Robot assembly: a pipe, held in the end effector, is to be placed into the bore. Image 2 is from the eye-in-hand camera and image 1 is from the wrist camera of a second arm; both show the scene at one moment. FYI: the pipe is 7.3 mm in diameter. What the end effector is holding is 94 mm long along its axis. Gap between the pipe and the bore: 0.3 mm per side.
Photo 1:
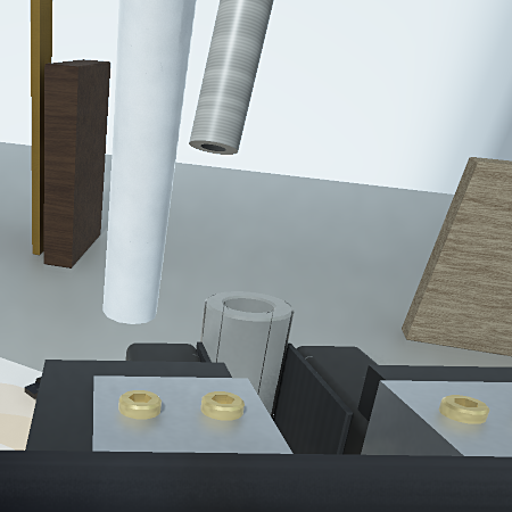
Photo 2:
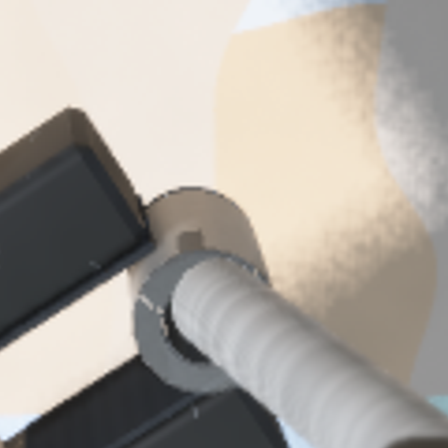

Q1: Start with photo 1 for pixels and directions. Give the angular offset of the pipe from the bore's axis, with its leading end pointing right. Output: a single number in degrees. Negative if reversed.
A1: -6
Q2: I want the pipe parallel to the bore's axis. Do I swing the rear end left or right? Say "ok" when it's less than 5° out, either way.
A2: Left
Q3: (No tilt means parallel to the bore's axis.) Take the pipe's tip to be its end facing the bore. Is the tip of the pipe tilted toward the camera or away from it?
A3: toward
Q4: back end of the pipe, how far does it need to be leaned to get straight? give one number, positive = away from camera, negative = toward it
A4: -16°
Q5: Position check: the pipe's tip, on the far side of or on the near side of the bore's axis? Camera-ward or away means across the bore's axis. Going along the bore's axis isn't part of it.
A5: Far side
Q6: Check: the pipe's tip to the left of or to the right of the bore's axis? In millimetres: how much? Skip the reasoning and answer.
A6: 8.3 mm left
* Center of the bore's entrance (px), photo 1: (249, 303)
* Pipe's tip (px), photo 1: (213, 147)
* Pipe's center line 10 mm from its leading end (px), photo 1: (230, 73)
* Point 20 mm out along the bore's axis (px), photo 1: (270, 167)
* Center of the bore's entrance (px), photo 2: (206, 324)
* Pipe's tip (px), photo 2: (214, 302)
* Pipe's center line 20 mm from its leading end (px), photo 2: (314, 381)
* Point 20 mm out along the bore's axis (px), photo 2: (221, 395)
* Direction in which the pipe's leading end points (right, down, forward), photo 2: [-0.40, -0.43, 0.81]
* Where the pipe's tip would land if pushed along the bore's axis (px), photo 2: (198, 233)
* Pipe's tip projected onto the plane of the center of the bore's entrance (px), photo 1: (197, 295)
